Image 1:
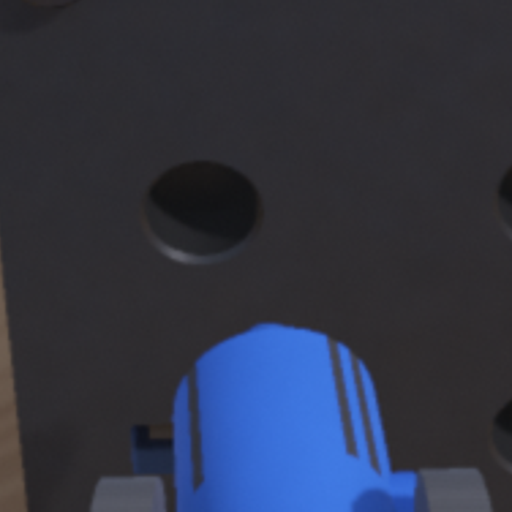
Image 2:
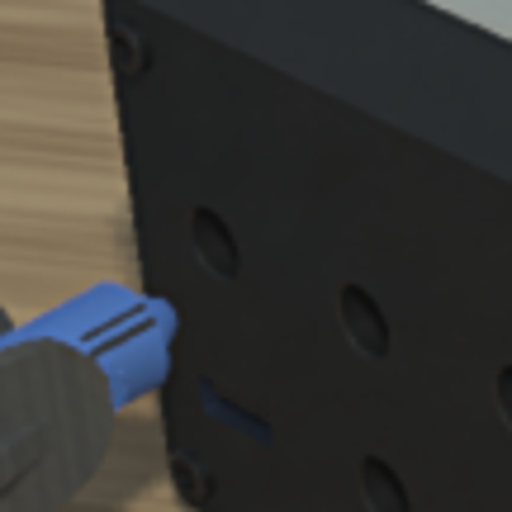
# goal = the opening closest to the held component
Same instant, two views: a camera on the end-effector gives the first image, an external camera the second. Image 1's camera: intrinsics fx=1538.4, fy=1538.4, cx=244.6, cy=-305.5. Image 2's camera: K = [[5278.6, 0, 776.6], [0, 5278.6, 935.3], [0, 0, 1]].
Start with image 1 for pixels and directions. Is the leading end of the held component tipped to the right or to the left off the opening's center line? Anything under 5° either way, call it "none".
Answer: none
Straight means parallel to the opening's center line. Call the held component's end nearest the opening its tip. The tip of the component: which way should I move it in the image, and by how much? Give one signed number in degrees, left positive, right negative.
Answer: -4°
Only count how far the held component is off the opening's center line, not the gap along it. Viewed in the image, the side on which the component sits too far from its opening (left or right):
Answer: Right
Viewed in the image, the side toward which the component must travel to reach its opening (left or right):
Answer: Left
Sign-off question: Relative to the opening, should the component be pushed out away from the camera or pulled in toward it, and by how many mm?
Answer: In toward the camera, 2.5 mm
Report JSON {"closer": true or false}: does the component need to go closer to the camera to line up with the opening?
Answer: {"closer": true}
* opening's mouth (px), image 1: [201, 213]
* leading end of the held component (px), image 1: [266, 347]
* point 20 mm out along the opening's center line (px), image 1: [197, 438]
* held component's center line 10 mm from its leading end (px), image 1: [282, 473]
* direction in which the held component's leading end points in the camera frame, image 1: [-0.08, -0.33, 0.94]
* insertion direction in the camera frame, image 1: [-0.01, -0.33, 0.94]
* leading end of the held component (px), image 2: [164, 315]
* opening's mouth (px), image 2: [212, 243]
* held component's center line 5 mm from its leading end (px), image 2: [129, 335]
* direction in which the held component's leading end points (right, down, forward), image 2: [0.68, -0.47, 0.56]
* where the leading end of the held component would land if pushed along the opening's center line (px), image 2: [240, 277]
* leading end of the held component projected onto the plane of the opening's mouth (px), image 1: [262, 241]
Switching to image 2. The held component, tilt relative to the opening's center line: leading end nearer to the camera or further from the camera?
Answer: further
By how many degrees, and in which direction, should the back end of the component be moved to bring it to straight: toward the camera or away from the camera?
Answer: 3°, away from the camera
